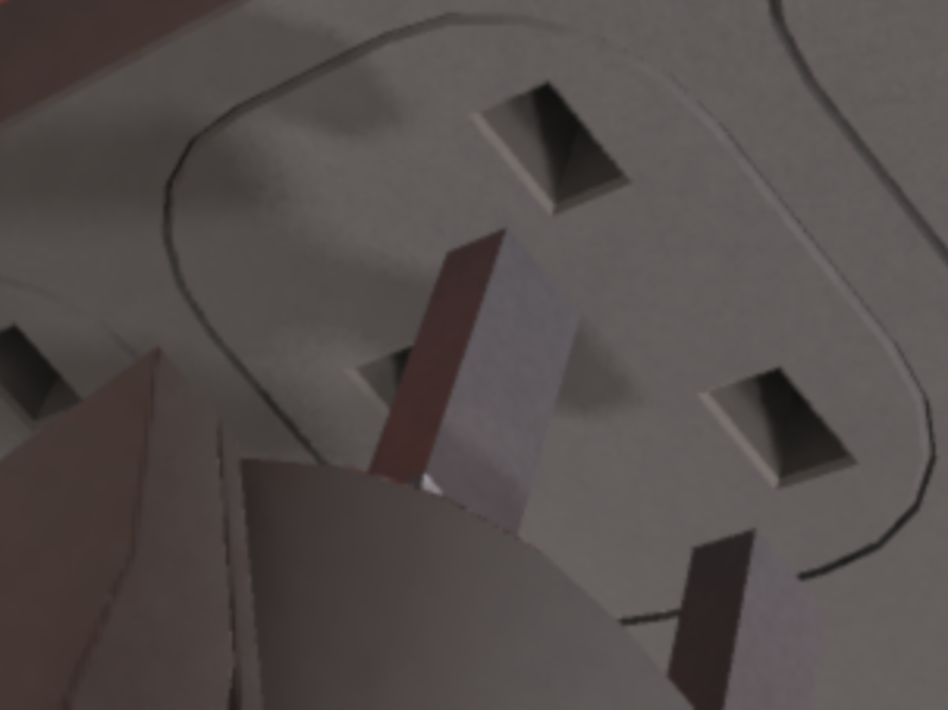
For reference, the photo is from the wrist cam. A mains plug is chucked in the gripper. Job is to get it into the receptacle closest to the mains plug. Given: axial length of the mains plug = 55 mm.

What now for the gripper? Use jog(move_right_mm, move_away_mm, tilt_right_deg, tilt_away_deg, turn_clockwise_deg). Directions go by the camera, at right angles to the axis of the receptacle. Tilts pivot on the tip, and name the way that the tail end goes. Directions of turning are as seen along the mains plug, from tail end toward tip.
jog(-0.4, 0.1, 0, 0, 0)

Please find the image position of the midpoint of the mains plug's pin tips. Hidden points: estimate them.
(497, 475)

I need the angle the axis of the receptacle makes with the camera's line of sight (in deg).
44°

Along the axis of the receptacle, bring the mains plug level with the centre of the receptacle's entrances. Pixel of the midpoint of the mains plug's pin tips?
(537, 342)
